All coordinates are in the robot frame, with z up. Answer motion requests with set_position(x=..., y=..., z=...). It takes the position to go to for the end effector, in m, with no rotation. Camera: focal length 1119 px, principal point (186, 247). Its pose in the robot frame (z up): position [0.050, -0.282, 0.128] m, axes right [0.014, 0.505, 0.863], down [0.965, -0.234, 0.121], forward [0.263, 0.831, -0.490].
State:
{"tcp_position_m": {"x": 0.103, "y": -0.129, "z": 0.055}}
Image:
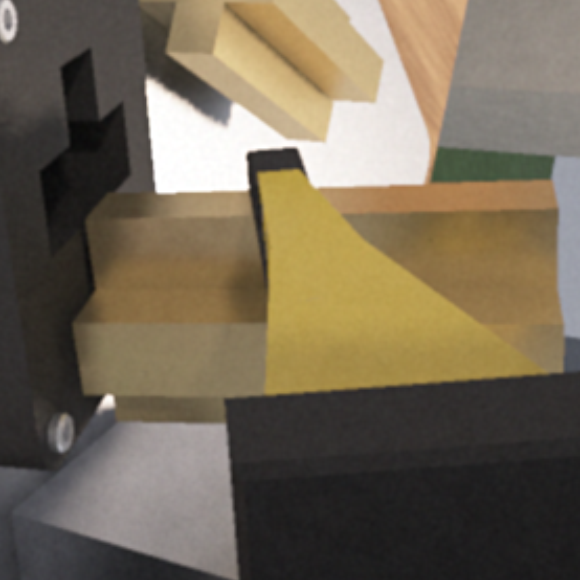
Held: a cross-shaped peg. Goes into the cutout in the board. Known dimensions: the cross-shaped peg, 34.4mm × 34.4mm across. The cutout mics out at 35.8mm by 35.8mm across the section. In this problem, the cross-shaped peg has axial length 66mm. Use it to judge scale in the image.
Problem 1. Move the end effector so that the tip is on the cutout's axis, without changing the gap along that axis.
set_position(x=0.081, y=-0.132, z=0.055)
